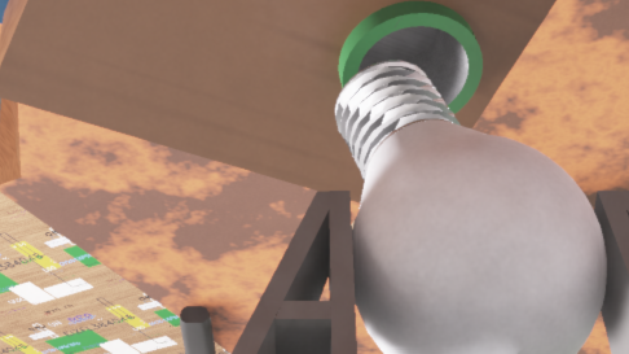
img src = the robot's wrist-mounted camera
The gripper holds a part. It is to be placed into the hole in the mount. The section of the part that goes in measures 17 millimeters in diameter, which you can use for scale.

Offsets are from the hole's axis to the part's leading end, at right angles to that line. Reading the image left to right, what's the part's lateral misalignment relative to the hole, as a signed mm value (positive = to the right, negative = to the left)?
-6.0 mm

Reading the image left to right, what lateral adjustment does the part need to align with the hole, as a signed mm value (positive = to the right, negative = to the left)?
+6.0 mm

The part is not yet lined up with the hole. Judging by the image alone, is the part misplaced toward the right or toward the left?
Toward the left

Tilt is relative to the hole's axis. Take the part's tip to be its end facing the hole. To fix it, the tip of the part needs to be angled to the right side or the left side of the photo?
It needs to be angled to the right side.
